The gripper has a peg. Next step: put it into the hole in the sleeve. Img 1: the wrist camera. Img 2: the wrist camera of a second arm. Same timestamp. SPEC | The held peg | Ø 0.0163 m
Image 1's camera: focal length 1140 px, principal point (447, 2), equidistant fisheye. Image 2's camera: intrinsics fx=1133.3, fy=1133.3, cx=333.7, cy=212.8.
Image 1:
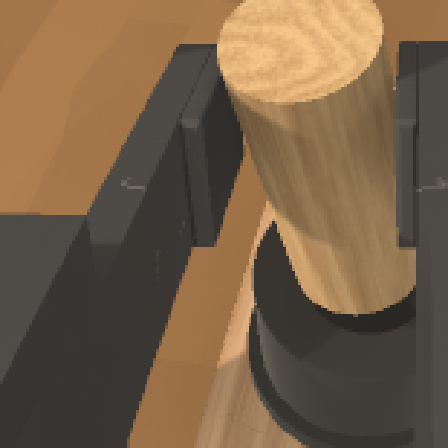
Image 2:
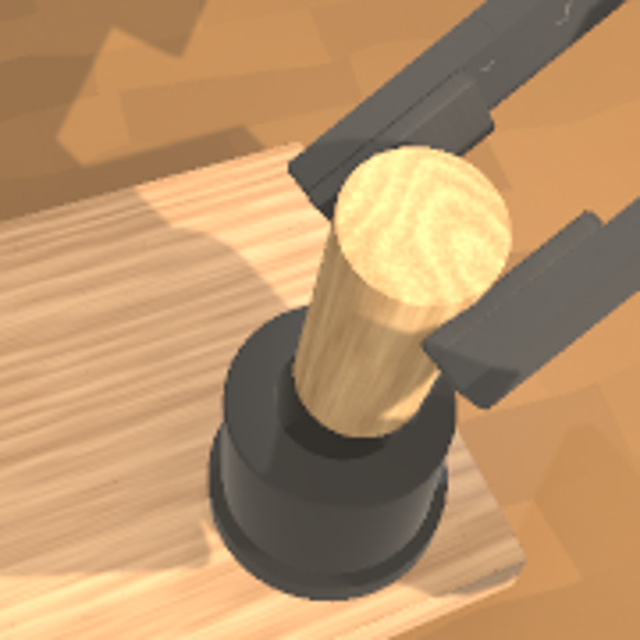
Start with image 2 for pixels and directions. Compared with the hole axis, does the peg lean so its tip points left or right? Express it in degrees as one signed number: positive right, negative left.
-4
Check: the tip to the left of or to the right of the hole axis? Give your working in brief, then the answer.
Tip at (360, 372), hole at (340, 398)
Gap along the axis ≈ 6.9 mm
Pushed straight in, it lands at (355, 400)
Its miss has a component of 14.5 px right
Scale that way ≈ 7.94 px/mm
Offset = 14.5 / 7.94 = 1.8 mm
=> right
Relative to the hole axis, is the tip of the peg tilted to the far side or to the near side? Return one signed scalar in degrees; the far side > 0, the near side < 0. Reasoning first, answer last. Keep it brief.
If it were straight, the peg would be seen about 31° from end-on
It's seen about 22° from end-on
Its tail end leans 31 - 22 = 9° to the near side, so its tip points to the far side
=> 9
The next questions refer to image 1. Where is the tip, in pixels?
(360, 256)
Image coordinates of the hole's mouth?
(368, 273)
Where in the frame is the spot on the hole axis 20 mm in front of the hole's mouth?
(373, 190)
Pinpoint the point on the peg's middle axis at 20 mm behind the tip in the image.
(332, 158)
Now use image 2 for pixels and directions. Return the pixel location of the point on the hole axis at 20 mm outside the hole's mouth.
(355, 310)
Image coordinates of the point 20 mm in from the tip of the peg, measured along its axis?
(388, 307)
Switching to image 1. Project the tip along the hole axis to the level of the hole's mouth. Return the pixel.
(359, 282)
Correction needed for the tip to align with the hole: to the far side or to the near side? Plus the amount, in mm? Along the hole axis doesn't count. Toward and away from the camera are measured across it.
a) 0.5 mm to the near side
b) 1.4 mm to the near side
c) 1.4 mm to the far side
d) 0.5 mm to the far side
c
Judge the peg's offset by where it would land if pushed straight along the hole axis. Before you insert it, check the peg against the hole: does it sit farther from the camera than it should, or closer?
Closer
